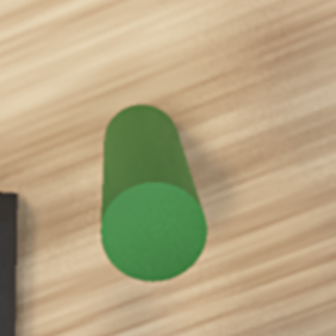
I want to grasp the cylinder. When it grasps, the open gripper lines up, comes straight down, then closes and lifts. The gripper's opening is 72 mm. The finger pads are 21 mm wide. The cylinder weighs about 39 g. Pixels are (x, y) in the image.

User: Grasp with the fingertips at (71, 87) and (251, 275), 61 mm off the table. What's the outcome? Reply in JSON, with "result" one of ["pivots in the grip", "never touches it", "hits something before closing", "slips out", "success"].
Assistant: {"result": "success"}
